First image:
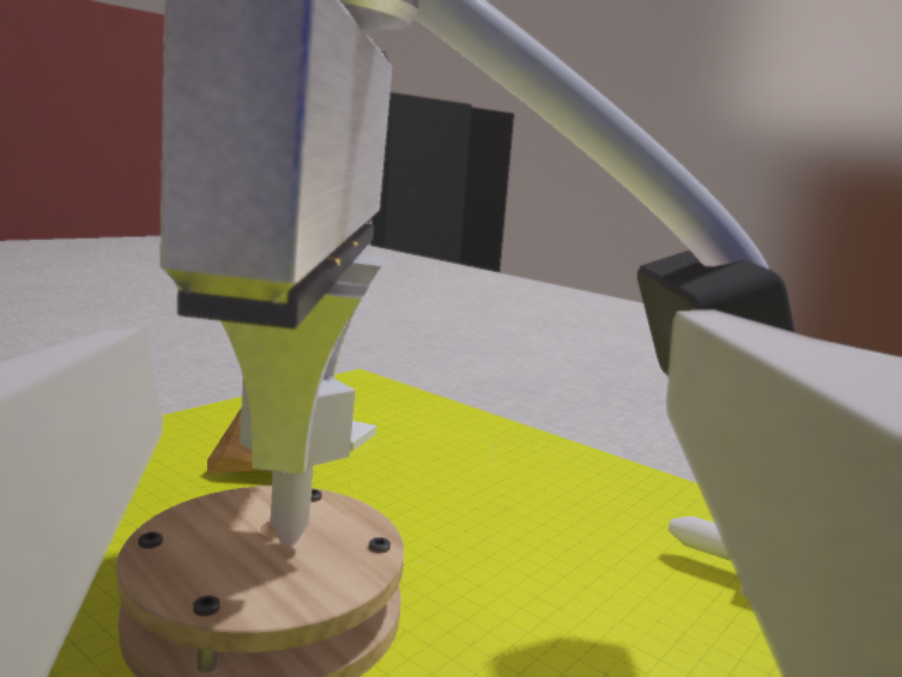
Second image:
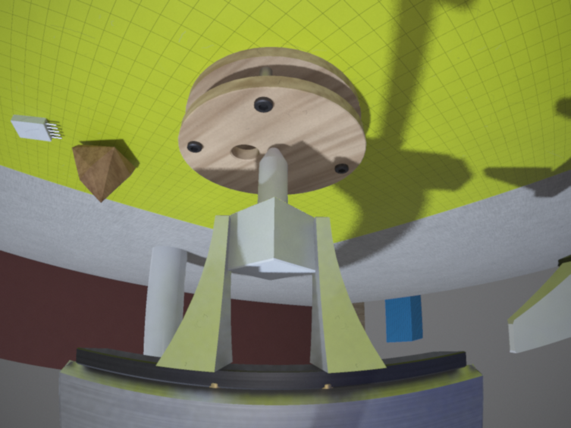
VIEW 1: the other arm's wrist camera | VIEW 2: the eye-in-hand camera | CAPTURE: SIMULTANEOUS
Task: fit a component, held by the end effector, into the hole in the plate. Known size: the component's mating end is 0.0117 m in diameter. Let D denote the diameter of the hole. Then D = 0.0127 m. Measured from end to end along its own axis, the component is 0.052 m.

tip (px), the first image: (288, 542)
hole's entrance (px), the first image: (280, 526)
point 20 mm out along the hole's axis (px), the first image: (281, 469)
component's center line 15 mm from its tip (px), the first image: (291, 497)
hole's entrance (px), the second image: (245, 153)
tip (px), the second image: (273, 151)
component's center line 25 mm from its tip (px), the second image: (272, 203)
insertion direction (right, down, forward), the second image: [0.01, -0.93, 0.37]
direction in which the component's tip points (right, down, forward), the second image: [0.00, -0.91, 0.41]
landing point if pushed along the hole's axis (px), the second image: (273, 147)
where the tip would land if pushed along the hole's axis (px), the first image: (288, 548)

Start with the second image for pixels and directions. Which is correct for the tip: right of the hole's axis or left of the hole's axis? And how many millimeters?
12 mm right

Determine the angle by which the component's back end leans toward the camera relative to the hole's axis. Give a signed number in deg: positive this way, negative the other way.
2

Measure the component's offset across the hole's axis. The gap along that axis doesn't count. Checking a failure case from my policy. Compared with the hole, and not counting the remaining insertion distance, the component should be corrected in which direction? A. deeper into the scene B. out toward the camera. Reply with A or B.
A

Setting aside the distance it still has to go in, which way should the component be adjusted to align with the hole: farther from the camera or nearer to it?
Farther

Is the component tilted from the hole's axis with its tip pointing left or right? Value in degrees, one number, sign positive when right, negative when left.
0
